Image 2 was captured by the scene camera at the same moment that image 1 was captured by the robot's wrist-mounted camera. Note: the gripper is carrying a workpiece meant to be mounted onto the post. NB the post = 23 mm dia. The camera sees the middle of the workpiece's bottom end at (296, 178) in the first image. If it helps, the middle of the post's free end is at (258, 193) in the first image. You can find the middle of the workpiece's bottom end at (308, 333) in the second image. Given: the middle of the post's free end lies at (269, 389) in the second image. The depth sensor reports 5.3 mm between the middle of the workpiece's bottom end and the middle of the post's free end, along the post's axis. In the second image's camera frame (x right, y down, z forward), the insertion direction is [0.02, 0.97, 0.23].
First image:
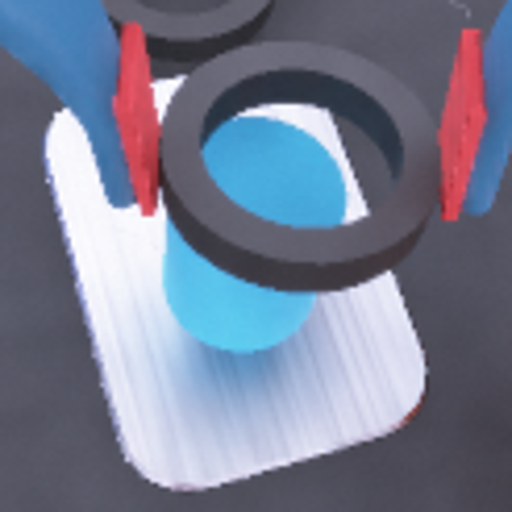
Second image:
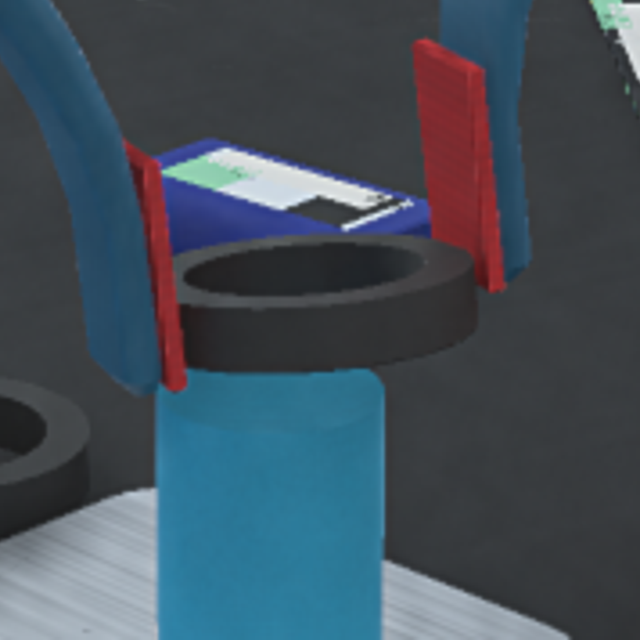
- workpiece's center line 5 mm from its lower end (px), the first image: (301, 152)
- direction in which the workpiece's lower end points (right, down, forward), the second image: [0.09, 0.99, 0.08]
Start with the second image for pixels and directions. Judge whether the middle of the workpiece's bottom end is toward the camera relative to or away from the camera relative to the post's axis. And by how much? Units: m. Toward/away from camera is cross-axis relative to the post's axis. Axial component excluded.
away, 0.0016 m
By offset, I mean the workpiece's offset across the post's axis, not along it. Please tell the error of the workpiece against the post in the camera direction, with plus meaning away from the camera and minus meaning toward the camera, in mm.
+1.6 mm
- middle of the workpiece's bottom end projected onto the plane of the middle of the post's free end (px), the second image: (308, 383)
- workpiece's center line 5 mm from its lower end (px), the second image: (304, 284)
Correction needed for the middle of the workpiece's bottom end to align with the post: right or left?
left
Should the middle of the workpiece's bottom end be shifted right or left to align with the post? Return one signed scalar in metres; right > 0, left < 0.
-0.0039
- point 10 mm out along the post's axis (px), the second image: (269, 295)
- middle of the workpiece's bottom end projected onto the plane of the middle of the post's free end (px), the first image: (291, 198)
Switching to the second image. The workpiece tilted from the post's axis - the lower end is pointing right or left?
right
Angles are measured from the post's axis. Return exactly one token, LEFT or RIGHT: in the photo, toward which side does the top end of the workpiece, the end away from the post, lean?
LEFT
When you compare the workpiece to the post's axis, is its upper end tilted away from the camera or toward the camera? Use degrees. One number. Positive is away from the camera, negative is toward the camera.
8
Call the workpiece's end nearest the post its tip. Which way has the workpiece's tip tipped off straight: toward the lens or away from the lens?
Toward the lens, by 8°.
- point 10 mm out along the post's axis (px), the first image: (266, 154)
